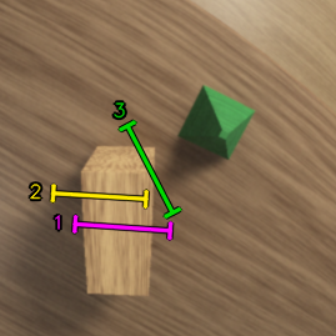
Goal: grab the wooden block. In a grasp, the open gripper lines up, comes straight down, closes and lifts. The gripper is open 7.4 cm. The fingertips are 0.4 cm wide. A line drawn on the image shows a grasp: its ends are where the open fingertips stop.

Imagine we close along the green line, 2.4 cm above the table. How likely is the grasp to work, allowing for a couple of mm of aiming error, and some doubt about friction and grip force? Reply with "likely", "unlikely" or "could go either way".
unlikely
